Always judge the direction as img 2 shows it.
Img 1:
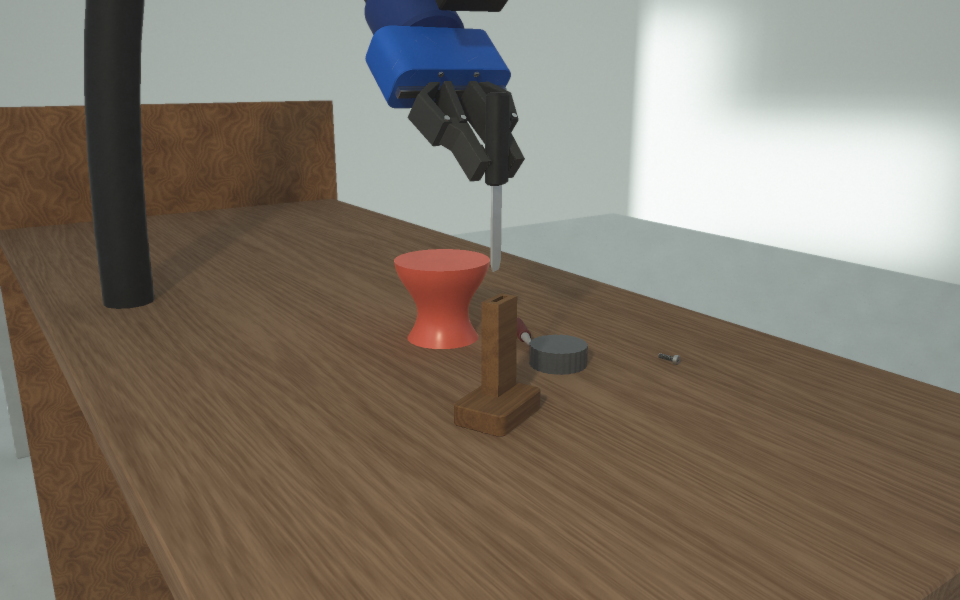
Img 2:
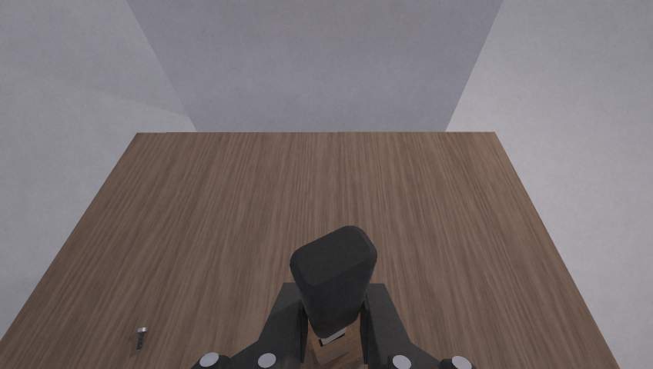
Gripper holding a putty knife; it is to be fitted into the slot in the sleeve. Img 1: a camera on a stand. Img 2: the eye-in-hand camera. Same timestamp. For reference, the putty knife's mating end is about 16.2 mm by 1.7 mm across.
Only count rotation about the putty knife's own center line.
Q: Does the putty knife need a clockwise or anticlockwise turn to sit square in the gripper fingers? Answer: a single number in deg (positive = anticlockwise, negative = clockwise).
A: -28.3

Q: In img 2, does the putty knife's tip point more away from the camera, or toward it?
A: away
